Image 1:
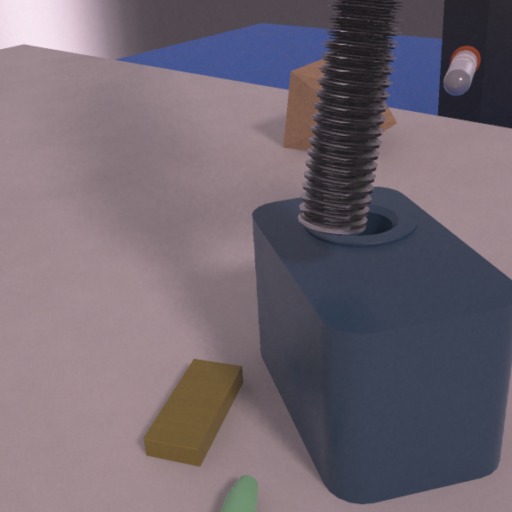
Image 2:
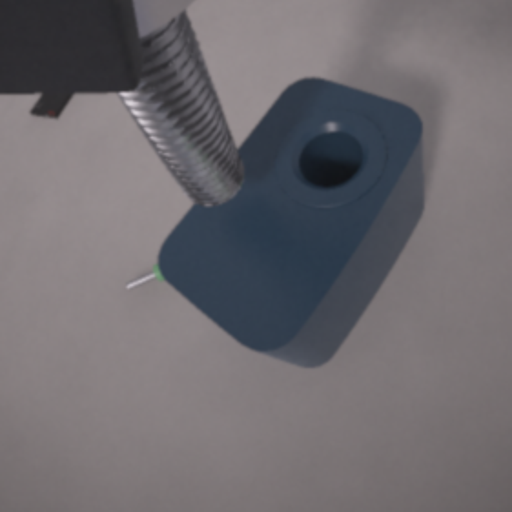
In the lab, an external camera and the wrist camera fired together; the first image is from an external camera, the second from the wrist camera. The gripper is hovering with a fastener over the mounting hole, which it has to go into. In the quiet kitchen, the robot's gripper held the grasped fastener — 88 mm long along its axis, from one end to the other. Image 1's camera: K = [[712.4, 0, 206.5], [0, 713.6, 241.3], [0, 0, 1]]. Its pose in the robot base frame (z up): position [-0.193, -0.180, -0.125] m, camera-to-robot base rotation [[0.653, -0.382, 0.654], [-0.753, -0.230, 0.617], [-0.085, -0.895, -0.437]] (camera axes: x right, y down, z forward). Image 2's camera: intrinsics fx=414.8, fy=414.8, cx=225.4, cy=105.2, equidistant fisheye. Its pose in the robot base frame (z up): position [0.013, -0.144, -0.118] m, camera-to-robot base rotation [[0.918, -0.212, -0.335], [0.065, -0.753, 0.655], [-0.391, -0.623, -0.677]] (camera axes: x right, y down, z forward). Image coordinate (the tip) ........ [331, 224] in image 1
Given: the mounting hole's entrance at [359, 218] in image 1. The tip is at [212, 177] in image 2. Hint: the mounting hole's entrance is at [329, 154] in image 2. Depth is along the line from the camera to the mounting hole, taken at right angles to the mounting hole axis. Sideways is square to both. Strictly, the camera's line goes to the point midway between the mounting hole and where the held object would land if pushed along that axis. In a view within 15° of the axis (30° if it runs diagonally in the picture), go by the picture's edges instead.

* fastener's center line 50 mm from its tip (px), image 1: [360, 41]
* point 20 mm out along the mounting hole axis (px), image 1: [360, 161]
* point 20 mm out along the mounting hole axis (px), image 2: [314, 116]
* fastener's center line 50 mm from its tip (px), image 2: [154, 63]
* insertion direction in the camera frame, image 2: [0.39, 0.62, 0.68]
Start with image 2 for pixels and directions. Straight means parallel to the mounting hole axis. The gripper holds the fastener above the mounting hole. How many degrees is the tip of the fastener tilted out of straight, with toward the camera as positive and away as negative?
-8°
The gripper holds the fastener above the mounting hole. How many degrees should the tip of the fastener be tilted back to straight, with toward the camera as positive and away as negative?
+8°
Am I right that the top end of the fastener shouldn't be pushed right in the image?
Yes
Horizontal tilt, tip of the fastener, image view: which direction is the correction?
Right
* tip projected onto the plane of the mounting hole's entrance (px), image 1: [331, 267]
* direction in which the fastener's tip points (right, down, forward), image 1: [-0.09, 0.93, 0.35]
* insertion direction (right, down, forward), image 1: [0.09, 0.90, 0.44]
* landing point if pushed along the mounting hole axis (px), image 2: [230, 198]
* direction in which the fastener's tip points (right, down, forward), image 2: [0.21, 0.60, 0.77]
